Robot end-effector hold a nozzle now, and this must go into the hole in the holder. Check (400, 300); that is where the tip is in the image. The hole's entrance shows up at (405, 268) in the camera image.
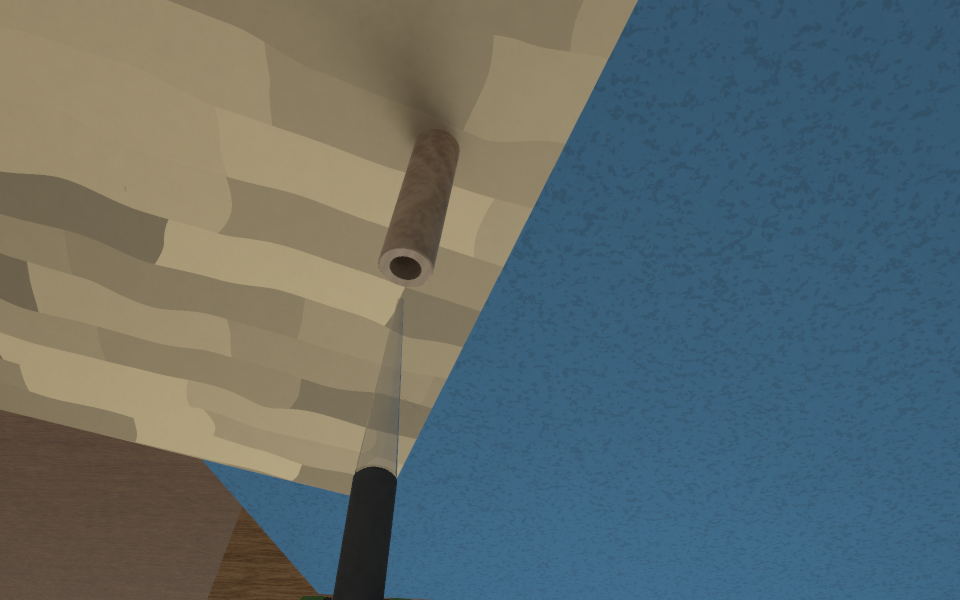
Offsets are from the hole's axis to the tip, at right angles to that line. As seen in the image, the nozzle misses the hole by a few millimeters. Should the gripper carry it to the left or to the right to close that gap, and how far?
To the left, 1 mm
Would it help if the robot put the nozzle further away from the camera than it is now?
Yes
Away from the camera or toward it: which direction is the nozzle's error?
Toward the camera.
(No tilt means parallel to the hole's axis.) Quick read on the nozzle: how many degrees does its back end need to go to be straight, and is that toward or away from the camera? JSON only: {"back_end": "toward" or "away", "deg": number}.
{"back_end": "away", "deg": 2.2}
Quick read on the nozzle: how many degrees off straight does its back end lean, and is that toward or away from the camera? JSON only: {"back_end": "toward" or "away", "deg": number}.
{"back_end": "toward", "deg": 2.2}
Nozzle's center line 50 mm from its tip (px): (376, 473)
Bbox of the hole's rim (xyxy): [389, 256, 421, 279]
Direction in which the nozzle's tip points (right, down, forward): [0.01, -0.71, 0.70]
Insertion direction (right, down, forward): [0.10, -0.72, 0.69]
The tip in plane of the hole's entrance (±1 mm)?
No
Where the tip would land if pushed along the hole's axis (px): (411, 259)
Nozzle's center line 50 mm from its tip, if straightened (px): (355, 474)
